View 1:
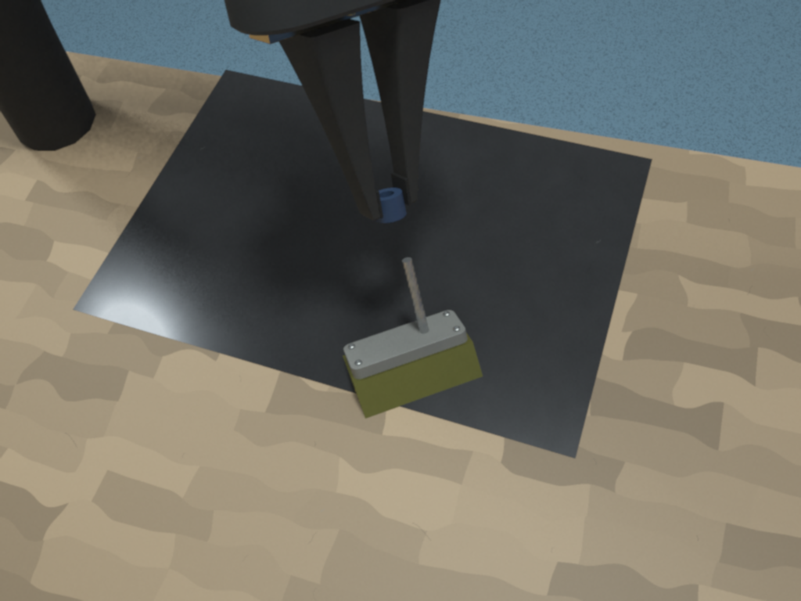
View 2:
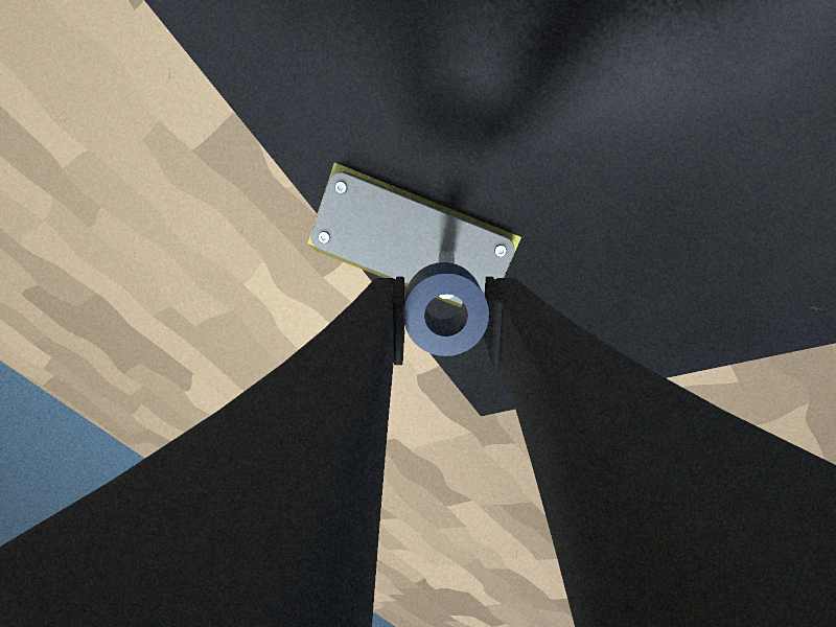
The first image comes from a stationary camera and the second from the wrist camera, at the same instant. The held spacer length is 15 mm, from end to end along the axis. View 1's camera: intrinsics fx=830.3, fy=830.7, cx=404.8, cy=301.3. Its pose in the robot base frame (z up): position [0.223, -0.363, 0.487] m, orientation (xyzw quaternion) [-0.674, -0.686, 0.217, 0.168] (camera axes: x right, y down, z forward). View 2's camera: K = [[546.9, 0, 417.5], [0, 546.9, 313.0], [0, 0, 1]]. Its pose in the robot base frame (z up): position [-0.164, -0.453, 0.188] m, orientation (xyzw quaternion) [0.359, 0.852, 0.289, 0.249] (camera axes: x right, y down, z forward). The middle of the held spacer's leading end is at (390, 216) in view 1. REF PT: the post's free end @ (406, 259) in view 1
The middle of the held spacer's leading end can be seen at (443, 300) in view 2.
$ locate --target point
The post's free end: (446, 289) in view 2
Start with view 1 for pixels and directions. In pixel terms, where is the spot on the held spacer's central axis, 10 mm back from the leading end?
(387, 201)
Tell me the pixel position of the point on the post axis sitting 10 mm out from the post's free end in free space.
(403, 245)
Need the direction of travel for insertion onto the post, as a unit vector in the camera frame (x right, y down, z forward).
[0.22, 0.84, 0.50]
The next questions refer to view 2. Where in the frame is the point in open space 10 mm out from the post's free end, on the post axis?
(446, 297)
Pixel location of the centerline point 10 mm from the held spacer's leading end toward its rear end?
(445, 310)
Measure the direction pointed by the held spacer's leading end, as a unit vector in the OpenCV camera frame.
[0.00, -0.26, 0.96]
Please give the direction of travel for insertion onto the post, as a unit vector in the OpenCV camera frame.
[0.05, -0.28, 0.96]
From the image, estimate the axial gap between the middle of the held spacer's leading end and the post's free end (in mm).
29
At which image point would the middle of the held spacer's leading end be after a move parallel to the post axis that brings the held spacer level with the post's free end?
(443, 274)
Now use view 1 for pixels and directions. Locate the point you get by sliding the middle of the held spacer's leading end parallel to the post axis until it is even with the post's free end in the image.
(401, 258)
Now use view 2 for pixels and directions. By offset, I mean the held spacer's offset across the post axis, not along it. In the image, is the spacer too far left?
Yes
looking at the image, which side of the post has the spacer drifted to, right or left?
left
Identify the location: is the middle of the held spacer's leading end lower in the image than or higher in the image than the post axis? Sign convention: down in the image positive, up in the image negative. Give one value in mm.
-4
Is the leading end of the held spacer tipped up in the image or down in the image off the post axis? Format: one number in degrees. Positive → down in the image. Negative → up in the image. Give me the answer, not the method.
1.3
